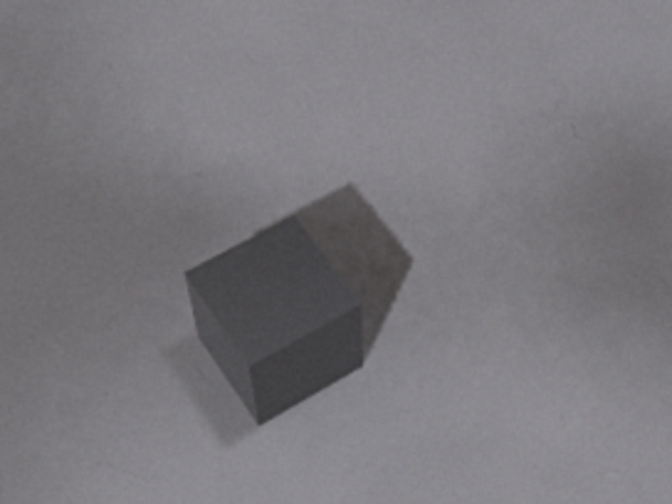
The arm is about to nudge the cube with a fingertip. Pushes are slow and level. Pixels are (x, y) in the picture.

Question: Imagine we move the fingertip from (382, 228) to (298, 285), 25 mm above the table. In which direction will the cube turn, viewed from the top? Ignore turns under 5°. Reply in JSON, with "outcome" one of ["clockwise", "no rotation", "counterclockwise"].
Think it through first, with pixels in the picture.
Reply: In the picture, it goes mostly left.
The center of mass is at (276, 321). Projected to the push's height, it's at (273, 299).
The push's line passes through the center of mass.
Pushing left, through the center of mass, slides it with almost no turn.
Answer: {"outcome": "no rotation"}
